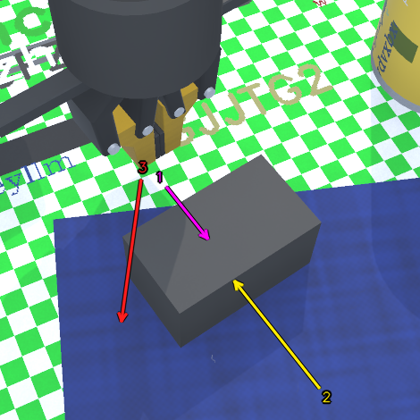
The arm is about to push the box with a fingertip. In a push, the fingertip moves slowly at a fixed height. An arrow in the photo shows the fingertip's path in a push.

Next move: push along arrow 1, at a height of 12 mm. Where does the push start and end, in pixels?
From (166, 187) to (207, 238)

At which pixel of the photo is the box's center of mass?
(221, 250)

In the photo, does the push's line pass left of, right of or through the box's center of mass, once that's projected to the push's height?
Through it

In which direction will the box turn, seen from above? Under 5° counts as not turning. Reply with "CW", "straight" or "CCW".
straight
